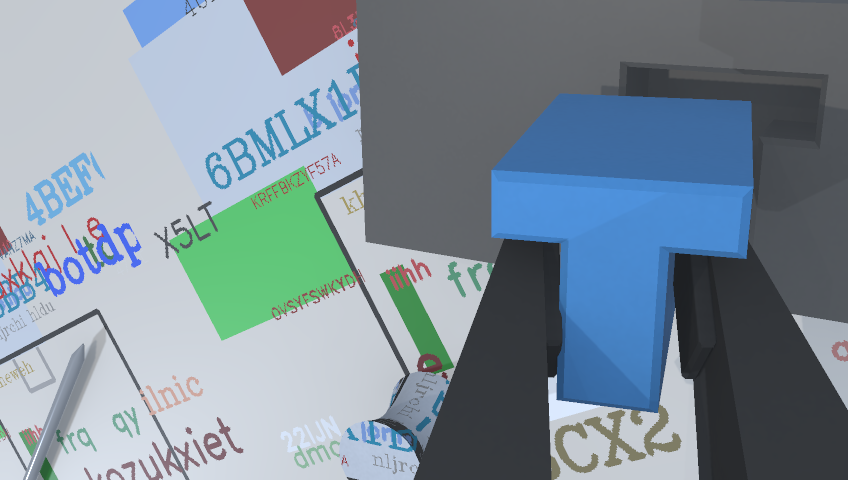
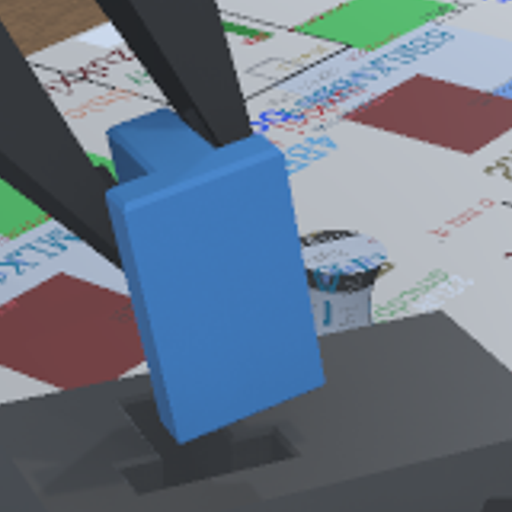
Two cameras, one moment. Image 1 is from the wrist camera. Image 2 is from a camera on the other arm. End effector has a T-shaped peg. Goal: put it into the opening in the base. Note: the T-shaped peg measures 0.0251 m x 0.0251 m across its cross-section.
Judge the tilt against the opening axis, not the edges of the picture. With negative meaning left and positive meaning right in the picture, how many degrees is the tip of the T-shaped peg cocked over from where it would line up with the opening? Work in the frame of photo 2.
10°

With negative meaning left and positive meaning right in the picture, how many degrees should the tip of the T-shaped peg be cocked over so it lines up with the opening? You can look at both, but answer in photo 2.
-10°

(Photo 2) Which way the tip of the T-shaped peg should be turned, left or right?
It should be turned to the left.

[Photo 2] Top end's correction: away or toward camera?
away

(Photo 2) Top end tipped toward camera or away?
toward

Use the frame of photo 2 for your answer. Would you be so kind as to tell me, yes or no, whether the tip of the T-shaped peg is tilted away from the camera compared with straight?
Yes

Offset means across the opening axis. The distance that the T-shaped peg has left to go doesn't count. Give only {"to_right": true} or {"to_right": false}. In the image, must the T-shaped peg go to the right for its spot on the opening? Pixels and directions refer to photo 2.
{"to_right": false}

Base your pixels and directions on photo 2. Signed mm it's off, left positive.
-6 mm

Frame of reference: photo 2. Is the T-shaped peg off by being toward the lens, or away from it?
Away from the lens, 4 mm.

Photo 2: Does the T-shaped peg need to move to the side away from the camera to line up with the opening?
No
